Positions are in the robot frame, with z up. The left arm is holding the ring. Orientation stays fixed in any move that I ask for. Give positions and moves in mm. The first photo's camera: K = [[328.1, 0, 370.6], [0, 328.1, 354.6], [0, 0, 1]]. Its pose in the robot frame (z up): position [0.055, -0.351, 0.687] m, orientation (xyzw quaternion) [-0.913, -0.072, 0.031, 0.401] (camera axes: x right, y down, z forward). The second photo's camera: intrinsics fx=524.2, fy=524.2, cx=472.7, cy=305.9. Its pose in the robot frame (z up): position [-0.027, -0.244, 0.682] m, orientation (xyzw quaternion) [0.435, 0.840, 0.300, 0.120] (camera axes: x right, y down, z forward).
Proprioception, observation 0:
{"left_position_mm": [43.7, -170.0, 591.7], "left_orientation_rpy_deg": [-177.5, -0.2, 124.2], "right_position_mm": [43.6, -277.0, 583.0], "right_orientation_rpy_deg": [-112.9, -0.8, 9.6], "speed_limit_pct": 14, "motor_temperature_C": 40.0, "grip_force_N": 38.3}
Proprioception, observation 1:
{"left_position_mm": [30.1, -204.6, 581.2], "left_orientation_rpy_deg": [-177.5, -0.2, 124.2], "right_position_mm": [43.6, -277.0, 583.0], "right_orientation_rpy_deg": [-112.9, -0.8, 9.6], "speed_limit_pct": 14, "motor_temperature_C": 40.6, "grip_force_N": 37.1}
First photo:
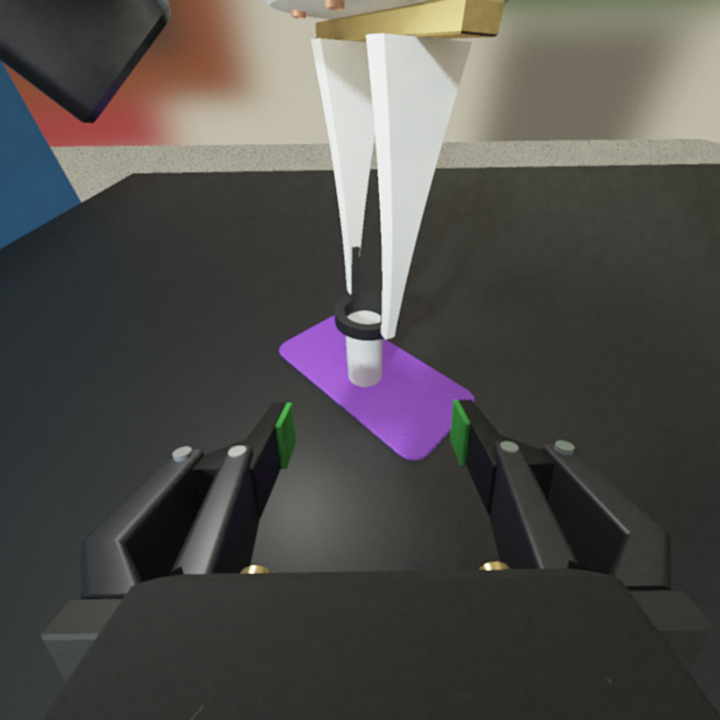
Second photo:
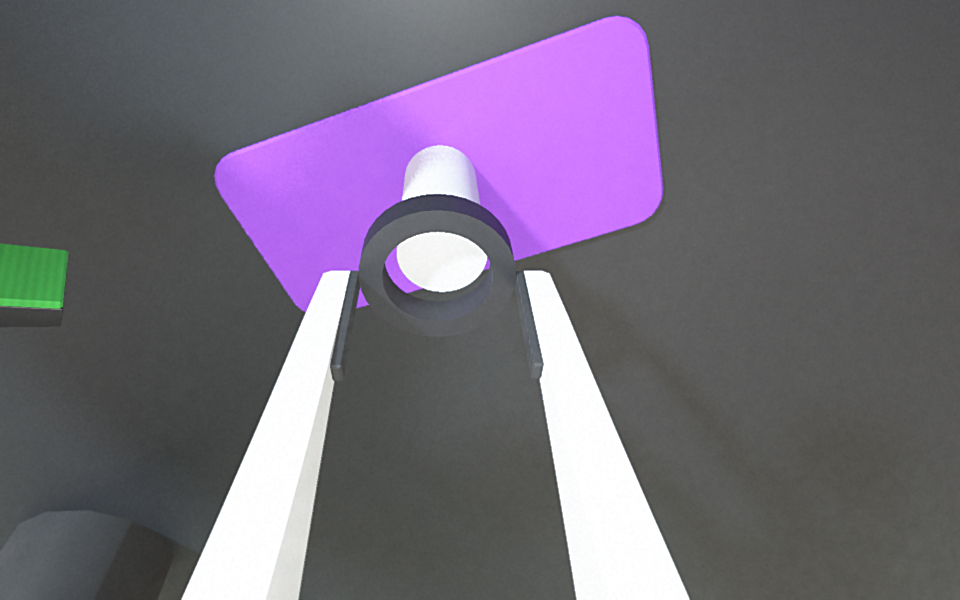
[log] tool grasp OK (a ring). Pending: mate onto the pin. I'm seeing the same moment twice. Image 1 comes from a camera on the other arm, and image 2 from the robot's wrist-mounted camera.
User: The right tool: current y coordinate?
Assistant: -277.0
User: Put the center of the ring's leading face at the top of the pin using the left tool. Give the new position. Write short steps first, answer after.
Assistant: Now at [30.1, -204.6, 581.2]
Move by [-1.4, 0.3, -0.9]
x: 30.1 - 1.4 = 28.7
y: -204.6 + 0.3 = -204.3
z: 581.2 - 0.9 = 580.3
=> [28.7, -204.3, 580.3]
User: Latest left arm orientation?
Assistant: [-177.5, -0.2, 124.2]
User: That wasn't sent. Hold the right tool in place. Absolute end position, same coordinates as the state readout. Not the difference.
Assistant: [43.6, -277.0, 583.0]
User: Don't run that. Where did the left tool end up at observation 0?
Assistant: [43.7, -170.0, 591.7]
